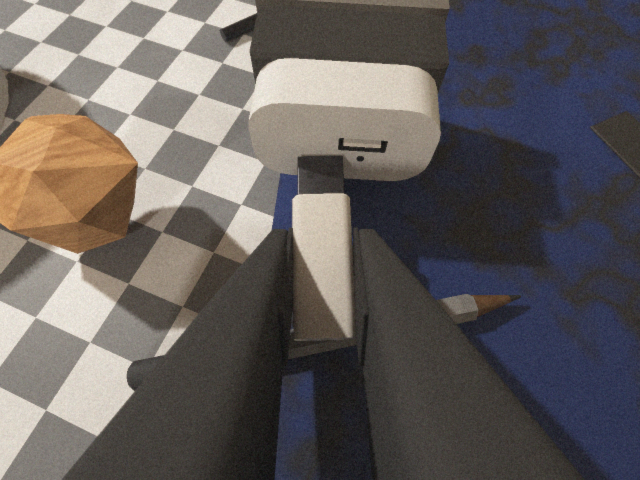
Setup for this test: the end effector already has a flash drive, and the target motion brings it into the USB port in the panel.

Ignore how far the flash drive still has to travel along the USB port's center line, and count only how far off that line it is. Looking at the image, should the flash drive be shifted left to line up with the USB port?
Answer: No

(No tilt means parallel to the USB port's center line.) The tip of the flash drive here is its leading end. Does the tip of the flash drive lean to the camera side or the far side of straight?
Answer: It leans to the camera side, by 7°.

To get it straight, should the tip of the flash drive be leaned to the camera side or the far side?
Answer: Lean it 7° to the far side.

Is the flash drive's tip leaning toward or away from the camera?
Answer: It's leaning toward the camera.

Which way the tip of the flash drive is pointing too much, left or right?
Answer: It points too much to the left.

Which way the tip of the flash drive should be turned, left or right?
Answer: It should be turned to the right.

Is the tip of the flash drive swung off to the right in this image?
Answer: No.

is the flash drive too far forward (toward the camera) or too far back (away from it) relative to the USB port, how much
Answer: too far back, 6 mm
